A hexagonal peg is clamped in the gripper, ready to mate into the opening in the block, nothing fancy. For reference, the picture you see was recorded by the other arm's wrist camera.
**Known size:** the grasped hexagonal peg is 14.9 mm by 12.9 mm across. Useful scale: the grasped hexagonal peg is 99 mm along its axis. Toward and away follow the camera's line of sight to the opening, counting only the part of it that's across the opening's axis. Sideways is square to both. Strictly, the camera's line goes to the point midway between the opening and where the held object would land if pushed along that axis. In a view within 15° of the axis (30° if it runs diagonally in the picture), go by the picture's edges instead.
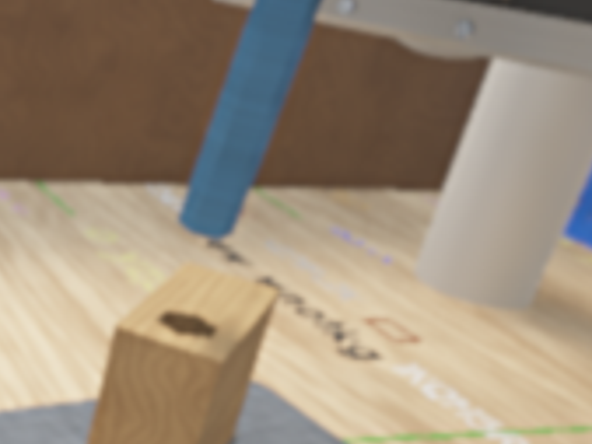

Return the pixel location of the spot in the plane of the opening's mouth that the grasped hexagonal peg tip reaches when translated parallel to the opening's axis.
(182, 309)
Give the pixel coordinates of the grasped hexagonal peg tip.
(204, 229)
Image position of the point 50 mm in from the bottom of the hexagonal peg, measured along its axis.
(273, 41)
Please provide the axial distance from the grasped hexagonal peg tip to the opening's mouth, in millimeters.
24 mm
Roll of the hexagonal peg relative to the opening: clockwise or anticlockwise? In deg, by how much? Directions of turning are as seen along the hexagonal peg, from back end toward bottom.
Hard to tell from this view: probably between 30° clockwise and 1° clockwise. I'd look again from closer, or from another side.
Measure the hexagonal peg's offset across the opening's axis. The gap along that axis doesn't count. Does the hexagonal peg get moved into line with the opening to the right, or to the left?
right
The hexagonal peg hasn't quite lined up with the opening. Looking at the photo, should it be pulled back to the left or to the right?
It should be pulled back to the right.
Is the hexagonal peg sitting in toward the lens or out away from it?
out
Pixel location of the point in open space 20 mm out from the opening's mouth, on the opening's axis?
(206, 254)
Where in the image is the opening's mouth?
(187, 323)
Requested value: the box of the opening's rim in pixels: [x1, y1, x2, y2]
[156, 310, 218, 337]
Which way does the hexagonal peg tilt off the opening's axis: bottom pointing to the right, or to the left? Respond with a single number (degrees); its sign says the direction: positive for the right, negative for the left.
-5
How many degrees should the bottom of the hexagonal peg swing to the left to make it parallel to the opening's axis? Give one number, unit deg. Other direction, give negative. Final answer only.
-5
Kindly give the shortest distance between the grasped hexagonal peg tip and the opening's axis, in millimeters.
9 mm
